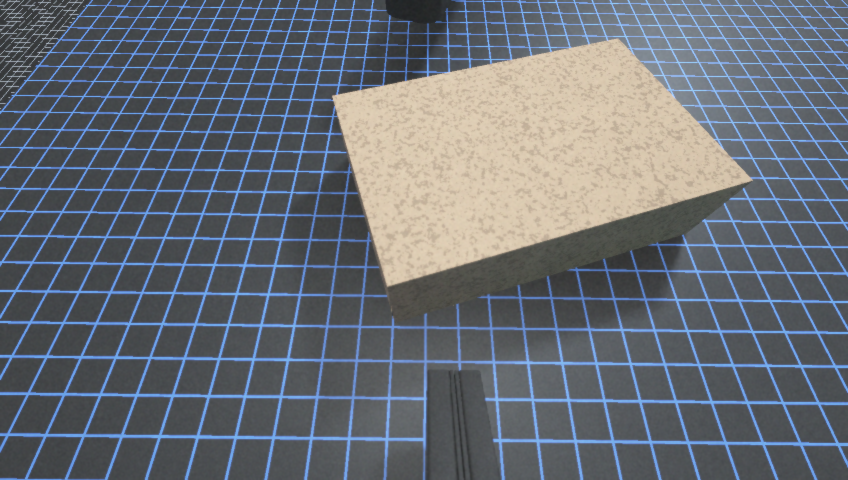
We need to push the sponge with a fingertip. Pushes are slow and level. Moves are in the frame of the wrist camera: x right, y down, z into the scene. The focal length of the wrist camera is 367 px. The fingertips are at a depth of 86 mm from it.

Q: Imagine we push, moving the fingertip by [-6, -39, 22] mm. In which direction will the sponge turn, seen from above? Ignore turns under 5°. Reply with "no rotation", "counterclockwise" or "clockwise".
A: clockwise
